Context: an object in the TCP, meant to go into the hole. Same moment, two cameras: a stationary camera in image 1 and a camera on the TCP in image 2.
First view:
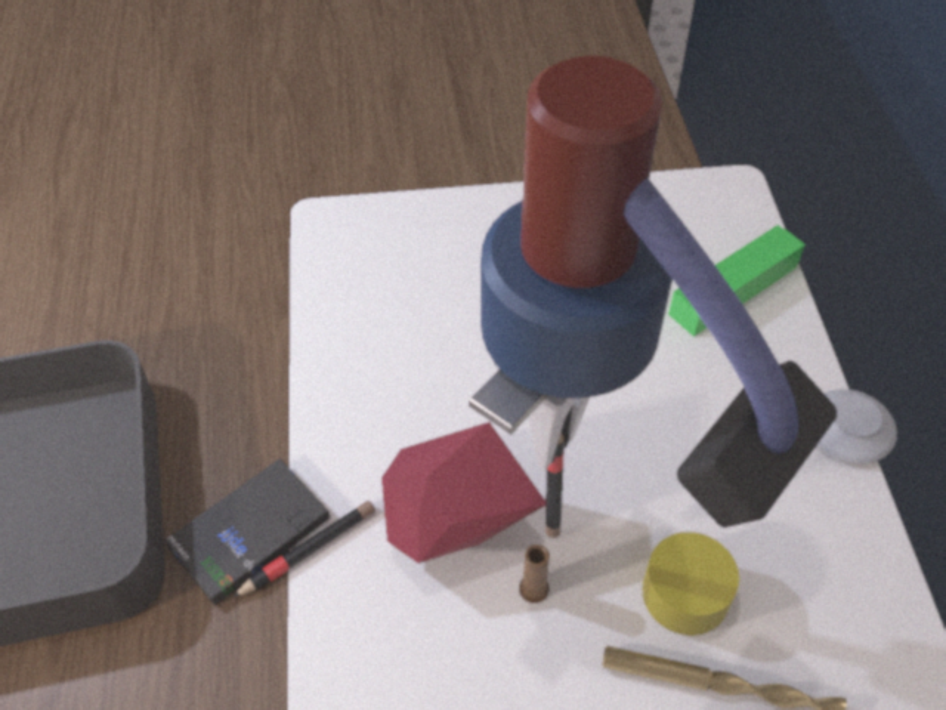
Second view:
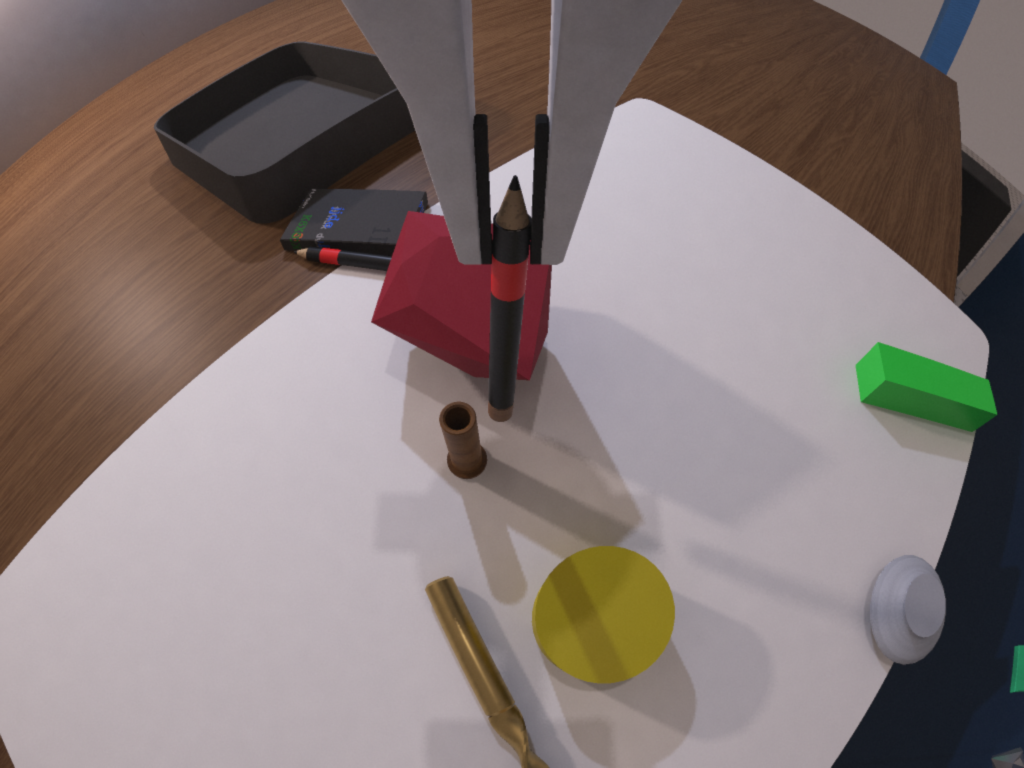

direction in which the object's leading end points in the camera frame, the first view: [0.04, 0.68, 0.73]
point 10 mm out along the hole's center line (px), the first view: (538, 546)
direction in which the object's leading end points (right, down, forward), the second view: [-0.05, 0.56, 0.83]
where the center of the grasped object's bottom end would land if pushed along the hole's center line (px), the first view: (552, 533)
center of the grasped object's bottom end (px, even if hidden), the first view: (553, 532)
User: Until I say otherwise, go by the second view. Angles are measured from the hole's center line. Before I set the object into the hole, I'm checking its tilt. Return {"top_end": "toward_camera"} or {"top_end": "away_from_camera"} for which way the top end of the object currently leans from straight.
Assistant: {"top_end": "away_from_camera"}
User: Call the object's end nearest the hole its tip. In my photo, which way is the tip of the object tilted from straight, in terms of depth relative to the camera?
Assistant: Toward the camera
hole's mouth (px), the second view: (457, 417)
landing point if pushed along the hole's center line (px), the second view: (500, 415)
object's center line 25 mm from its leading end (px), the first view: (553, 505)
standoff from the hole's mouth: 1.8 mm
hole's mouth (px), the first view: (537, 555)
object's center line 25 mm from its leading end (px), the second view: (503, 369)
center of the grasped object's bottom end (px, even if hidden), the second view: (500, 412)
